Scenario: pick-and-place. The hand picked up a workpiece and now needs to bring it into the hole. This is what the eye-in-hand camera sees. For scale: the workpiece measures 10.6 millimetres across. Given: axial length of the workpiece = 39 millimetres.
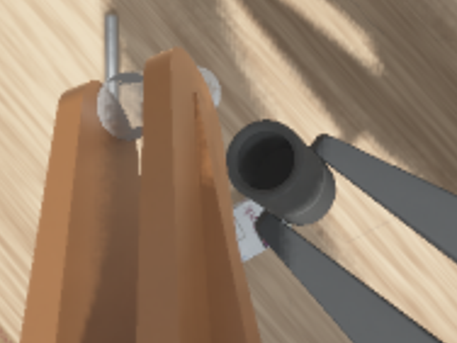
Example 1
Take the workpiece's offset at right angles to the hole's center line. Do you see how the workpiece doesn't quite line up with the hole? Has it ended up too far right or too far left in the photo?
It's ended up too far left.
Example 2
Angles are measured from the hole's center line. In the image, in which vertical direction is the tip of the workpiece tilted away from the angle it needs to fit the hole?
Up
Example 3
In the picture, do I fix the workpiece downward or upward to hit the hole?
Fix it downward in the picture.
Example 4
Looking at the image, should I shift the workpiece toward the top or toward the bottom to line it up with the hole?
Shift it toward the bottom of the image.
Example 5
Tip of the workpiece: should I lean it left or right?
Right.
